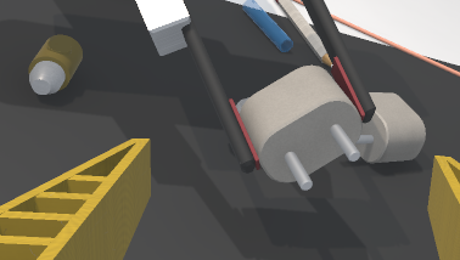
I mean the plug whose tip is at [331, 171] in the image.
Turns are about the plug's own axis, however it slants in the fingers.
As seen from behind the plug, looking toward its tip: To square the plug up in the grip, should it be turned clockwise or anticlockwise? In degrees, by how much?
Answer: 11° anticlockwise
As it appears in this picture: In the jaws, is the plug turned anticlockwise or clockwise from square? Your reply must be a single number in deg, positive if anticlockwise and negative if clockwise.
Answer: 11
